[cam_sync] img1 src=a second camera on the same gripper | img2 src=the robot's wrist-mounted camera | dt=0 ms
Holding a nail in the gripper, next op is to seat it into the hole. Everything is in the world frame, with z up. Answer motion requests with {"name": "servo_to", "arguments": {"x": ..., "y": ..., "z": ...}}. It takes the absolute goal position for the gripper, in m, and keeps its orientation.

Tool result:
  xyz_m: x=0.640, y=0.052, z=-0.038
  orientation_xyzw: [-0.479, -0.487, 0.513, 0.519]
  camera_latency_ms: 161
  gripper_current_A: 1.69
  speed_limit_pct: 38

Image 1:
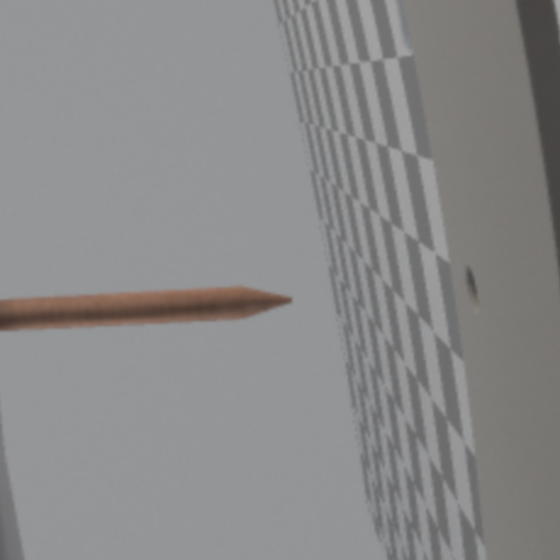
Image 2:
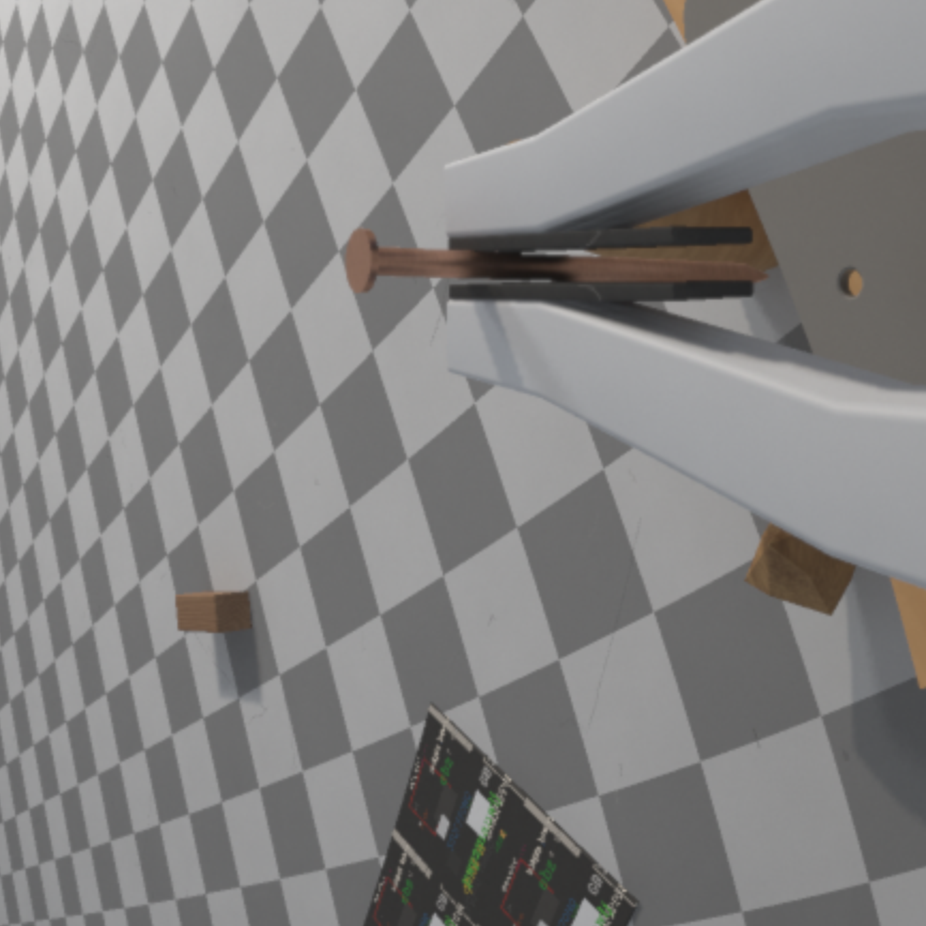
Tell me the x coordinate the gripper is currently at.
0.640 m

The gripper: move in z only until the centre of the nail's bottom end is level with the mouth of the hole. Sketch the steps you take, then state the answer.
Now at x=0.640, y=0.052, z=-0.038
Move by x=0.000, y=0.000, z=-0.018
x: 0.640 + 0.000 = 0.640
y: 0.052 + 0.000 = 0.052
z: -0.038 - 0.018 = -0.056
Answer: {"name": "servo_to", "arguments": {"x": 0.640, "y": 0.052, "z": -0.056}}
